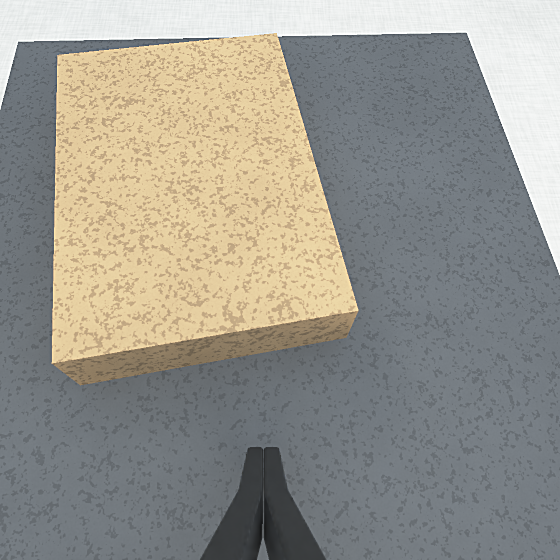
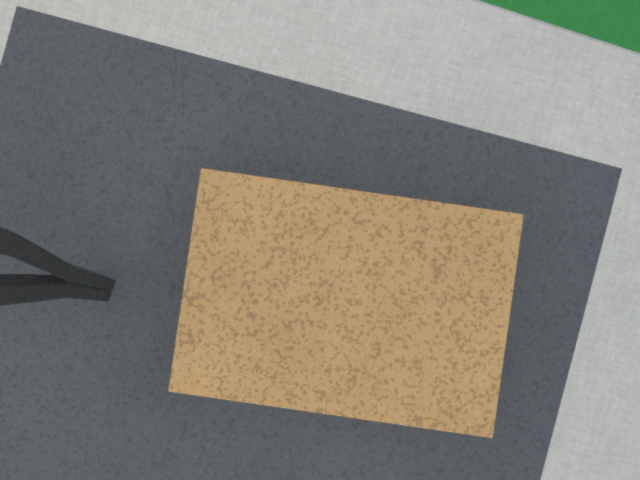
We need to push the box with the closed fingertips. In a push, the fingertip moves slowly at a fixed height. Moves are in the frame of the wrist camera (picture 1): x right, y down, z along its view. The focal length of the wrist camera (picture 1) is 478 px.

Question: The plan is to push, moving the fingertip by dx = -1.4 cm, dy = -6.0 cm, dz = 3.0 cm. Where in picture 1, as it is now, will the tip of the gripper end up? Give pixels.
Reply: (232, 301)

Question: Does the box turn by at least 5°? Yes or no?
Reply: No
